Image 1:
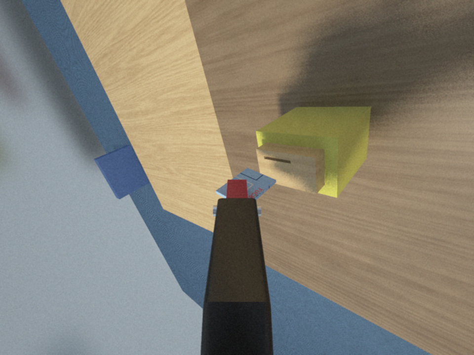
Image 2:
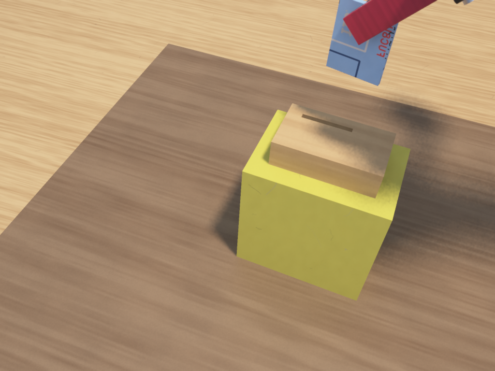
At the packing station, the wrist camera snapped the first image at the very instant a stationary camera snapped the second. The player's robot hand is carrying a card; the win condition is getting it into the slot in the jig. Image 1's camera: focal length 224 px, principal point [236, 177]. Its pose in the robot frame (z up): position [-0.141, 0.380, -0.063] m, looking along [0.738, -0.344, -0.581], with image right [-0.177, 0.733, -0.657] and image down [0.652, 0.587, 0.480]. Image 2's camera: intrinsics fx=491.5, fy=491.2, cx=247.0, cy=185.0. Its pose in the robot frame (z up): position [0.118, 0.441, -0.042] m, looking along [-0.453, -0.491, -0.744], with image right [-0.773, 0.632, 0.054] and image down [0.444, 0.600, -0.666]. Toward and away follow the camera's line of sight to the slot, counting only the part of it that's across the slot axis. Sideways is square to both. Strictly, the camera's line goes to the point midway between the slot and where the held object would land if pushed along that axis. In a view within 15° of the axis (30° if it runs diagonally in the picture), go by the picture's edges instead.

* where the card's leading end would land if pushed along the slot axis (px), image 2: [340, 123]
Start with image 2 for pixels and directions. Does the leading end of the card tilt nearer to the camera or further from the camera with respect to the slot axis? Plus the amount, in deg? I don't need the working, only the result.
0°
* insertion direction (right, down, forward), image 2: [-0.05, 0.67, 0.74]
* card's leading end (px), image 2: [352, 74]
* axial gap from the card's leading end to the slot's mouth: 26.8 mm
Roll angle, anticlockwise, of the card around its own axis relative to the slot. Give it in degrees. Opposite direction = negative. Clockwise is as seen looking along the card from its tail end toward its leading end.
-10
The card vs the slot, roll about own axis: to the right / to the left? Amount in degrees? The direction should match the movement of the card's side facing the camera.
10° left
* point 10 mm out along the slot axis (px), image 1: [269, 165]
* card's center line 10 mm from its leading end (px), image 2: [357, 54]
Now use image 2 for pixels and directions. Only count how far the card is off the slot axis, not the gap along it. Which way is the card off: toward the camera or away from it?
Away from the camera, 2.0 mm.
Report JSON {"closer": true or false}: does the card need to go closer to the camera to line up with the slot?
{"closer": true}
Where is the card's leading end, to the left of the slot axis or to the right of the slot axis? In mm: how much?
5.9 mm right
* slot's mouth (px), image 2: [326, 122]
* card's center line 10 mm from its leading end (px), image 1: [252, 181]
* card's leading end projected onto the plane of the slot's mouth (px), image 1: [282, 157]
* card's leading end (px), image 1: [261, 174]
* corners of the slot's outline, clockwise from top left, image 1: [263, 156], [290, 160], [290, 163], [264, 158]
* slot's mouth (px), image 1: [276, 159]
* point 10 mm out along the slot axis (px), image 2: [330, 105]
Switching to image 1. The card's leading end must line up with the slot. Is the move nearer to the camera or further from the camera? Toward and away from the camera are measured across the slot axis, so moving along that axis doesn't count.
further
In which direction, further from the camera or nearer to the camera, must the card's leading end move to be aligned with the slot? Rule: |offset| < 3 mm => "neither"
further
